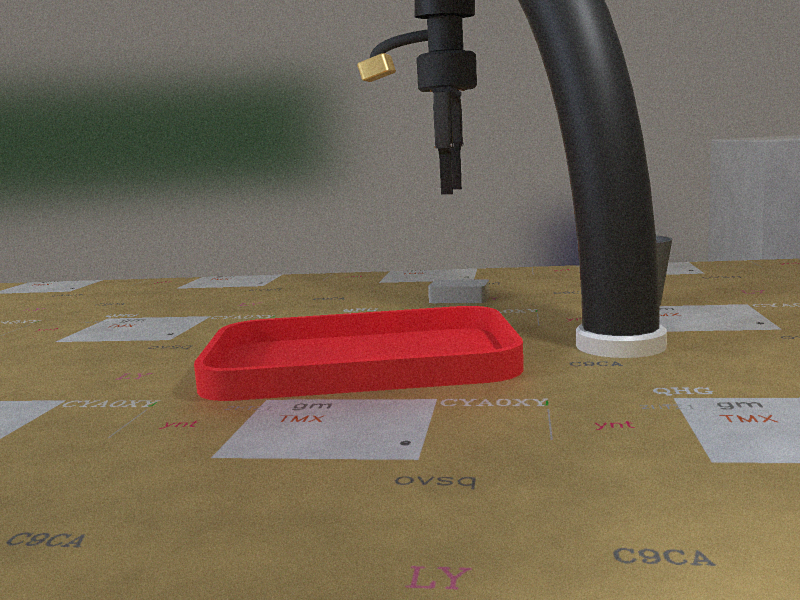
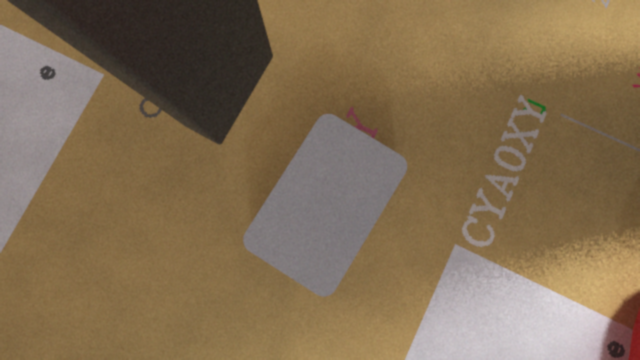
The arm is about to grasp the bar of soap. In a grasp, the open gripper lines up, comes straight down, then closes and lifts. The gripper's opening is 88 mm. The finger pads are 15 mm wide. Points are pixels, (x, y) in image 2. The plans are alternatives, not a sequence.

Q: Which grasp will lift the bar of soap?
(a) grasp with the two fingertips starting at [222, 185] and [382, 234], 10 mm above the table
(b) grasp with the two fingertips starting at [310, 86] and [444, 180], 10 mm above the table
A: (a)
